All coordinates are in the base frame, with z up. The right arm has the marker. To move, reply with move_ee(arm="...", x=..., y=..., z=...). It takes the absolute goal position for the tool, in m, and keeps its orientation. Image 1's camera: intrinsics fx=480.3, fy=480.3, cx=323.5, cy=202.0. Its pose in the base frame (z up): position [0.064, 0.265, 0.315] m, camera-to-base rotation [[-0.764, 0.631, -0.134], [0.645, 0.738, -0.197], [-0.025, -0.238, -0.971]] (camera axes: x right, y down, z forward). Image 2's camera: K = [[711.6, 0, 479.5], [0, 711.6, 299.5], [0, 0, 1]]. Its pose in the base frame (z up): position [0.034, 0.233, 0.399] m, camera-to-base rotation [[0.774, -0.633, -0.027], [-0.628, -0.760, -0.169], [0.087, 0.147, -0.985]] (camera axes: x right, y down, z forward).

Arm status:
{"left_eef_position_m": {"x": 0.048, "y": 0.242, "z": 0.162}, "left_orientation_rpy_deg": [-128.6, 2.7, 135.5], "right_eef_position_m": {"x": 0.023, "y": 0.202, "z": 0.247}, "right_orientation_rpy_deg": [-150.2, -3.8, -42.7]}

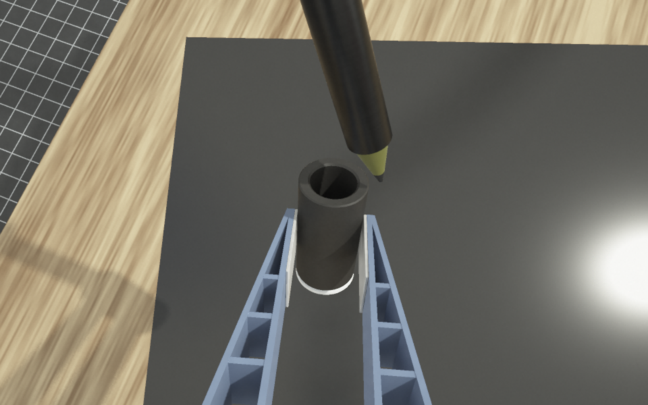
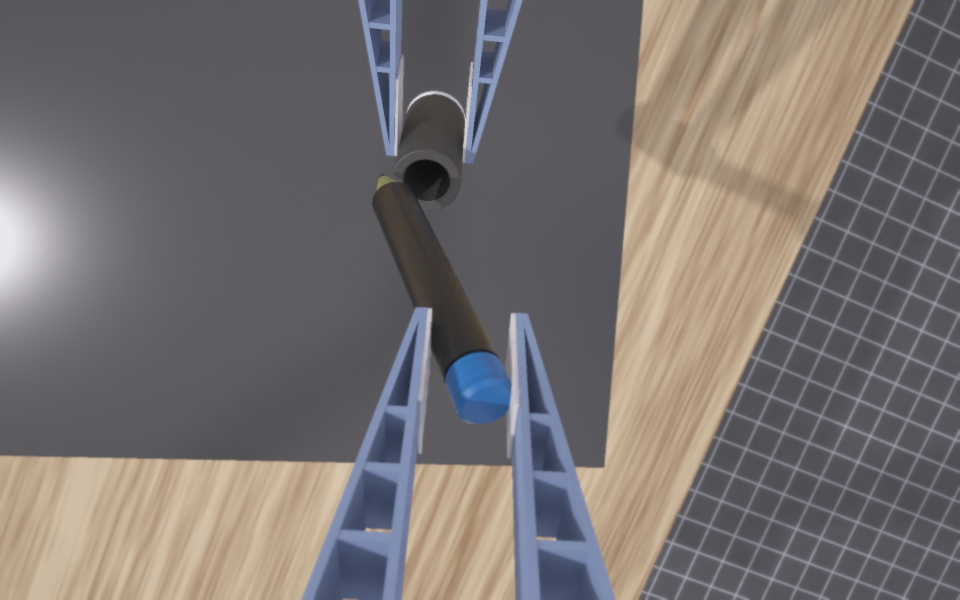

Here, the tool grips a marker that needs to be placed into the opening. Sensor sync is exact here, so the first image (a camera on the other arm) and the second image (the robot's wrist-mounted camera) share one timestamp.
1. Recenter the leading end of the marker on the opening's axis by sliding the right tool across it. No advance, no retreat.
move_ee(arm="right", x=0.030, y=0.191, z=0.246)
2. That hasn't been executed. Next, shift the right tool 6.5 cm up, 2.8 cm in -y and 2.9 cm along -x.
move_ee(arm="right", x=-0.006, y=0.174, z=0.312)
